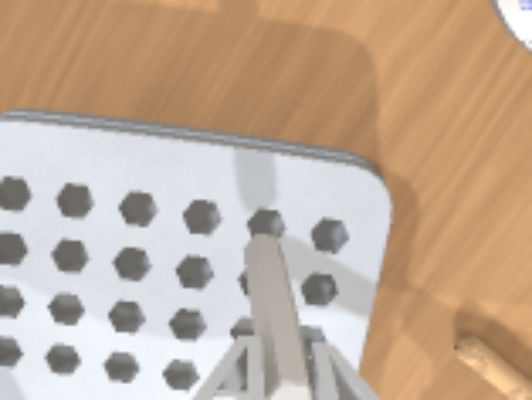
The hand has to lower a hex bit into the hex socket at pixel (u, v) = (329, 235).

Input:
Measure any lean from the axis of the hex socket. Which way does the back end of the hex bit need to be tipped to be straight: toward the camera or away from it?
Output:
The back end needs to be tipped toward the camera.
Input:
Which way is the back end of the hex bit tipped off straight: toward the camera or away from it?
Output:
The back end is tipped away from the camera.
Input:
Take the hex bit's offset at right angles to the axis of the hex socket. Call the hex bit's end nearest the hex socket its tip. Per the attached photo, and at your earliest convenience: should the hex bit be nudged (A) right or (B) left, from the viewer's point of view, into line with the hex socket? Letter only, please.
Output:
A
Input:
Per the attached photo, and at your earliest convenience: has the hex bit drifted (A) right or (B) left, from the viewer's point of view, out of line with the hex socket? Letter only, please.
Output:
B
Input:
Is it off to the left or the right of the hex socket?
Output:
left
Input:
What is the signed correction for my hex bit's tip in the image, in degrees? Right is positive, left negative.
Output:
2°
